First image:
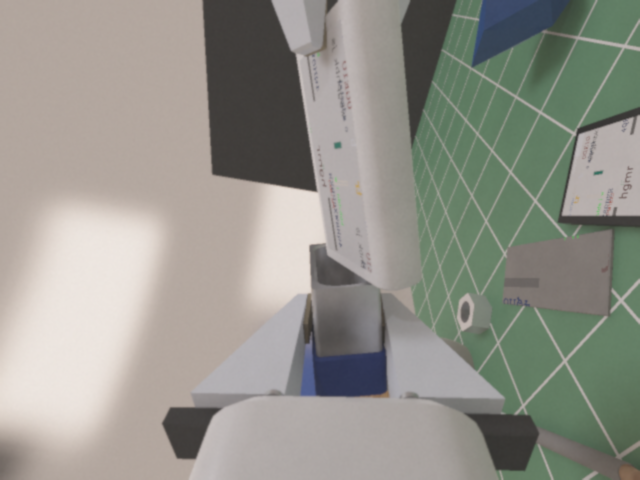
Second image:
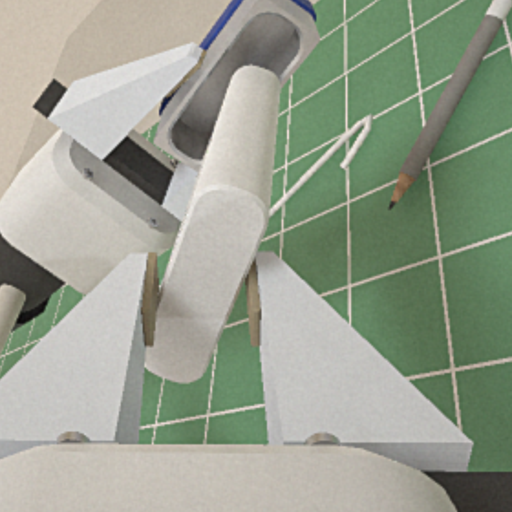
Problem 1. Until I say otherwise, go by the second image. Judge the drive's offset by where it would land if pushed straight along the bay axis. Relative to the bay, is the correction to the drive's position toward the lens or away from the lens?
Toward the lens
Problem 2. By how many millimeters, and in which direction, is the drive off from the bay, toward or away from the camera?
18 mm away from the camera
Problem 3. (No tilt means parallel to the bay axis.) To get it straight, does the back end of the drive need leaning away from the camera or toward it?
Away from the camera
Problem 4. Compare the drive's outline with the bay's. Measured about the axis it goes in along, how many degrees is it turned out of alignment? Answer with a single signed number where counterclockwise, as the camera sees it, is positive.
+18 degrees
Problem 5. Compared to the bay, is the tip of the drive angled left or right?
Right.
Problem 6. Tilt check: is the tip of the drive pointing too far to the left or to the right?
right
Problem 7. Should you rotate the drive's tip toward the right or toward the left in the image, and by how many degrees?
Toward the left, 5°
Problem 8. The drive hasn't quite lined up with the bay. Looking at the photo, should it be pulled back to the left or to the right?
It should be pulled back to the left.
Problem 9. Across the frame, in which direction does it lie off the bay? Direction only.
right
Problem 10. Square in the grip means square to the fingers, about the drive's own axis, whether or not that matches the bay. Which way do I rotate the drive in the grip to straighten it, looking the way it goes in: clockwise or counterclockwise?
counterclockwise
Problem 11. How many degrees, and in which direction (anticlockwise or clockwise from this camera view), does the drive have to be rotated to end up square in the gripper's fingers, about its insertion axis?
19°, anticlockwise
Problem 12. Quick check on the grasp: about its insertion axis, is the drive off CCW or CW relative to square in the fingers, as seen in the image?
CW
